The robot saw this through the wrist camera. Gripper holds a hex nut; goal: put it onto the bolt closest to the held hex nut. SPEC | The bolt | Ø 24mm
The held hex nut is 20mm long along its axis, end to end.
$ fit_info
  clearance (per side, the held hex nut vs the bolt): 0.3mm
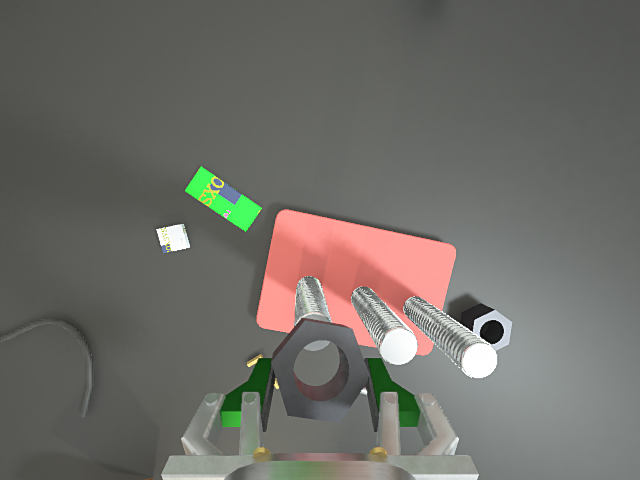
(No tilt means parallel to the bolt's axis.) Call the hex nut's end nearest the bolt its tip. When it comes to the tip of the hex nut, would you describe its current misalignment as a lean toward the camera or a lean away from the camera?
Away

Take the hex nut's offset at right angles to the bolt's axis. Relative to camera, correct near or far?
Near

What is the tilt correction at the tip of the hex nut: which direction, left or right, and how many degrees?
Right, 6°
